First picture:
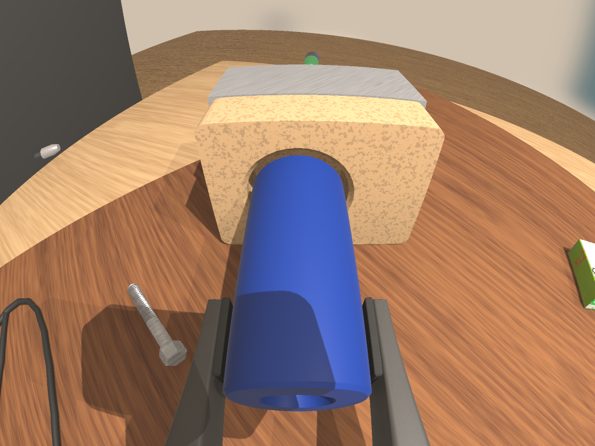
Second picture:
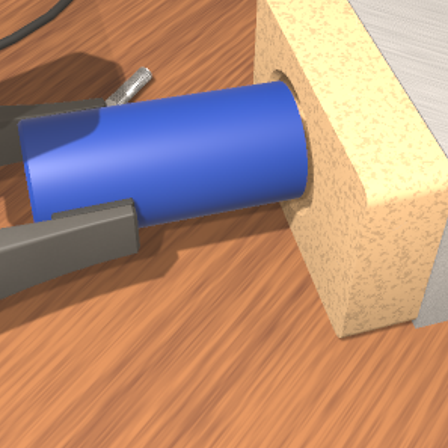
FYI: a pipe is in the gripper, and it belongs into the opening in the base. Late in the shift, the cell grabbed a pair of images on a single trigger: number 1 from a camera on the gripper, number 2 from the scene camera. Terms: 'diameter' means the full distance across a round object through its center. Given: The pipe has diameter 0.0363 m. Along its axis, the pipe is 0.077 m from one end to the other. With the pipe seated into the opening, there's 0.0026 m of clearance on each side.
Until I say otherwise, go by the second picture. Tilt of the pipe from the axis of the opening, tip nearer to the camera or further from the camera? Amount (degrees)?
0°
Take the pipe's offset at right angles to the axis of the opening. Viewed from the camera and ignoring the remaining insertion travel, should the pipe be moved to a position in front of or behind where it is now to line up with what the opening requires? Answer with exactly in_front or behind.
behind
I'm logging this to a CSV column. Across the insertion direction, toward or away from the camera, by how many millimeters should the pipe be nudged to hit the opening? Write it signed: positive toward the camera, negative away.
-1
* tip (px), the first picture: [298, 193]
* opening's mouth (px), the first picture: [297, 196]
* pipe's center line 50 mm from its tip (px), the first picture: [297, 307]
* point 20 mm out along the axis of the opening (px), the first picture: [297, 233]
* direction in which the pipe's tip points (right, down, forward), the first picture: [0.00, -0.71, 0.70]
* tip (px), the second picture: [287, 139]
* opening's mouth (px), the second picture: [288, 143]
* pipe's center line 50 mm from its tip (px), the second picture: [124, 167]
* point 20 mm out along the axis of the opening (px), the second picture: [225, 154]
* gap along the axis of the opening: 0 mm
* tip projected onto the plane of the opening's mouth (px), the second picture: [288, 139]
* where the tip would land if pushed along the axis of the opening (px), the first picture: [298, 193]
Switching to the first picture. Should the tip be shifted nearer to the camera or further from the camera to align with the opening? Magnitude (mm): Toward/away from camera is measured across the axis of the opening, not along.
further, 2 mm
